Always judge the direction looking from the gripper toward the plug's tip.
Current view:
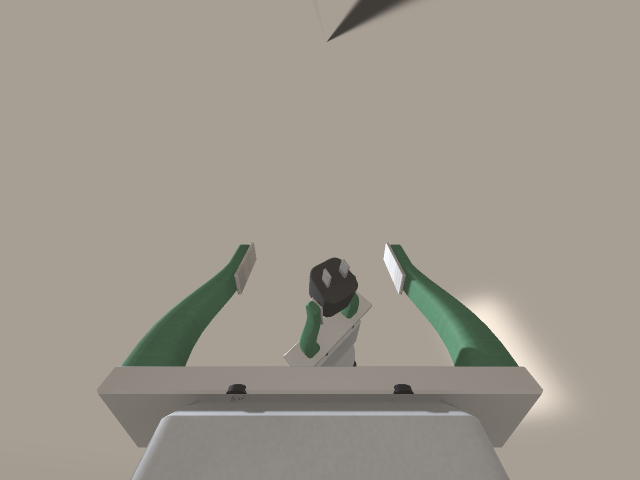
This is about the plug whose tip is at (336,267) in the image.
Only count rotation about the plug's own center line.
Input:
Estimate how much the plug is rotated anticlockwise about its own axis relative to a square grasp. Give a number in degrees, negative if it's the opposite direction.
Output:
12
